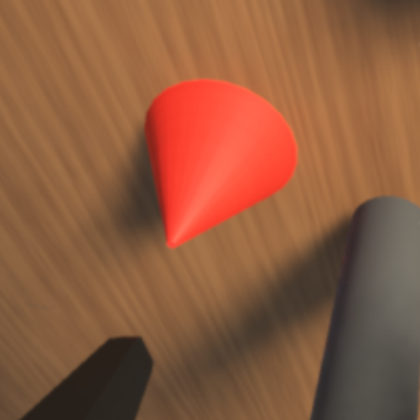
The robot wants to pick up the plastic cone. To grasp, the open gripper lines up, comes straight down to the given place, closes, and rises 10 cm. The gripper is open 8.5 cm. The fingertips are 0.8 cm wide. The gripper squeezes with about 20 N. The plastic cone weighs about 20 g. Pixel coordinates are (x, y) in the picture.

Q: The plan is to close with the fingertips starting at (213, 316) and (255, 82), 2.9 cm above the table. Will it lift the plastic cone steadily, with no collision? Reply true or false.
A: false
